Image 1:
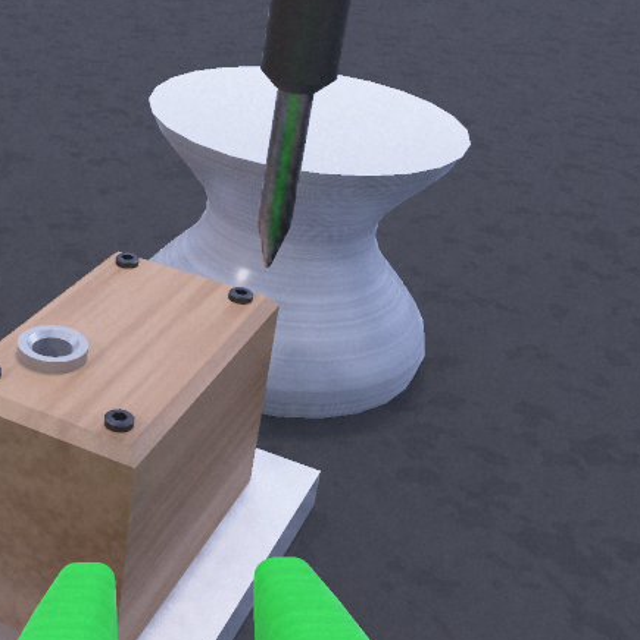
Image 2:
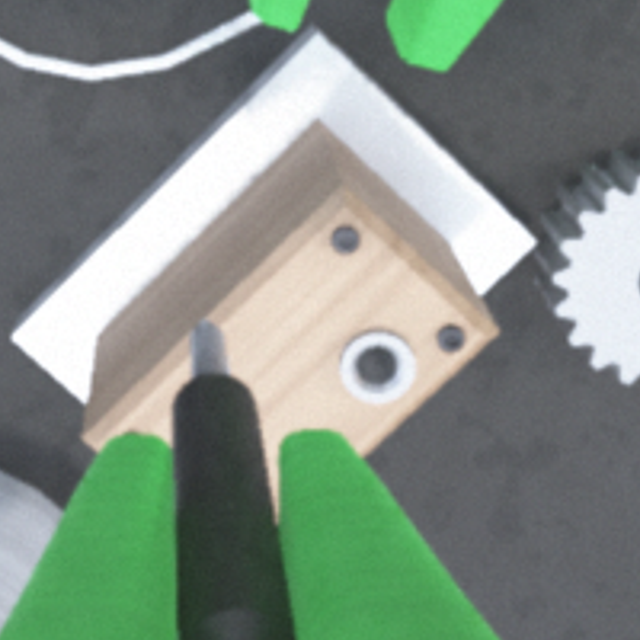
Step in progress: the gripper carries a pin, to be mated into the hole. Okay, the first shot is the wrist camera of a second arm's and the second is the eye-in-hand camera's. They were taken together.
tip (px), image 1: [267, 267]
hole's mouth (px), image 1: [53, 343]
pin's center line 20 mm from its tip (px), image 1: [288, 136]
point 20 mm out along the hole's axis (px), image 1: [60, 226]
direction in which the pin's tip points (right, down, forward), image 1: [-0.08, 0.88, 0.47]
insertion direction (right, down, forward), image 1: [-0.08, 0.90, 0.43]
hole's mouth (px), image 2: [377, 368]
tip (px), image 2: [205, 321]
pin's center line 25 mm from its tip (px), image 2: [212, 398]
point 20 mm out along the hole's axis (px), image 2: [398, 431]
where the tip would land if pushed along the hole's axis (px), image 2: [202, 268]
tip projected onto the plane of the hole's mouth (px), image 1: [248, 383]
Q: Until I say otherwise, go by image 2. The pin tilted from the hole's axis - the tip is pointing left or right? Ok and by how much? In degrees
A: 1° left
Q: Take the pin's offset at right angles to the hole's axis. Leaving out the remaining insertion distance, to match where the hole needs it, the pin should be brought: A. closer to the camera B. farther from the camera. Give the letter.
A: B
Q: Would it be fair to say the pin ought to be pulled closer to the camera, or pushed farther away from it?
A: pushed
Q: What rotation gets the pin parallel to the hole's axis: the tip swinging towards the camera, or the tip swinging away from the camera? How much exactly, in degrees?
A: 2° towards
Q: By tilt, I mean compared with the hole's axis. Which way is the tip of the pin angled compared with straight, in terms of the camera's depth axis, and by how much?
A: Away from the camera, 2°
